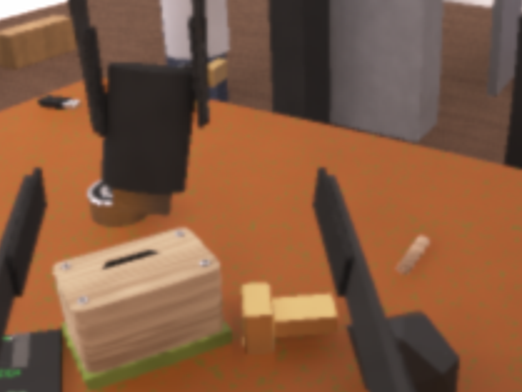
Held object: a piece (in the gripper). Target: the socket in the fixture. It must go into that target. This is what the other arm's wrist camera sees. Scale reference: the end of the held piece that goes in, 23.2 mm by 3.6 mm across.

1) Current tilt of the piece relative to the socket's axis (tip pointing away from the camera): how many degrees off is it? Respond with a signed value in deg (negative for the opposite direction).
-2
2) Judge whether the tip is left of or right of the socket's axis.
right
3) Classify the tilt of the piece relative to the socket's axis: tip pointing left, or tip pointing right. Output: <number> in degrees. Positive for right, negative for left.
-11
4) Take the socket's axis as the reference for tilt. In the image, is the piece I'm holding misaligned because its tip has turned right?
No
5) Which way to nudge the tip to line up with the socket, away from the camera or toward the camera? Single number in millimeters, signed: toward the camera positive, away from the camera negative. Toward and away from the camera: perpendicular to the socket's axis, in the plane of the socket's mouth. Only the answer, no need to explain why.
2.2
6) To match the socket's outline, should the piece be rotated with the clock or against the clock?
against
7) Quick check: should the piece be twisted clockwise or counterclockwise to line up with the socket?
counterclockwise
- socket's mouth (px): (129, 258)
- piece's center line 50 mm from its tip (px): (151, 89)
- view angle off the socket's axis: 57°
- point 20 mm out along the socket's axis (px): (123, 216)
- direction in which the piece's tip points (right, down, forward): [-0.10, 0.94, 0.33]
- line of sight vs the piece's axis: 64°
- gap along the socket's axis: 19.9 mm
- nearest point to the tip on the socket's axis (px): (123, 216)
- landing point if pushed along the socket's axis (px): (146, 253)
